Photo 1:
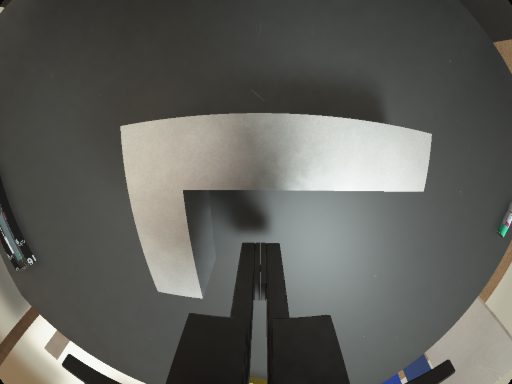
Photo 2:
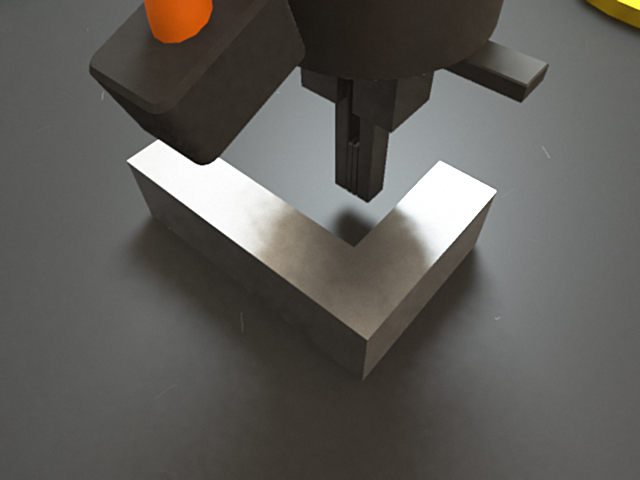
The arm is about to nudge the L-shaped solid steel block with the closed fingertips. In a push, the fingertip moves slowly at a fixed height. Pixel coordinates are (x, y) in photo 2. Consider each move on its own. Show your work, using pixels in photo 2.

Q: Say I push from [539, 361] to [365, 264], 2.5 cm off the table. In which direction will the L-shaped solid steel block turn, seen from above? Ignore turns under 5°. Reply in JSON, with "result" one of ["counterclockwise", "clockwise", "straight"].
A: Center of mass: [310, 244]
The line of the push goes through the center of mass.
That leaves almost no lever to turn it.
Answer: {"result": "straight"}

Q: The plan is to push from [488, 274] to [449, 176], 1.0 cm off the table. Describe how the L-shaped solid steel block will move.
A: Center of mass: [310, 244]
Looking along the push, its line passes 6.9 cm right of the center of mass.
Pushing on the right turns it counterclockwise.
Answer: It slides, and turns counterclockwise by about 25° (seen from above).
